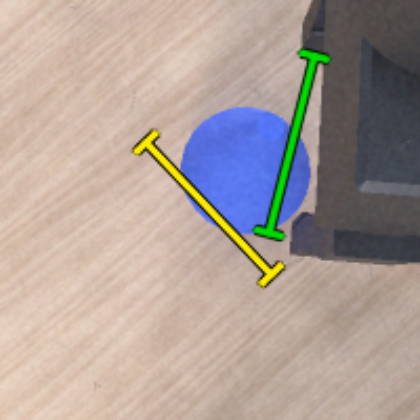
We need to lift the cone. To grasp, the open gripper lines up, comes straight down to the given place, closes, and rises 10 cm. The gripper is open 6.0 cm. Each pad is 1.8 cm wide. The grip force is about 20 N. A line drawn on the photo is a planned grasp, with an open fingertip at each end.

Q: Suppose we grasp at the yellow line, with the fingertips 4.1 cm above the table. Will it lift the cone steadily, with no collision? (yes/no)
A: no
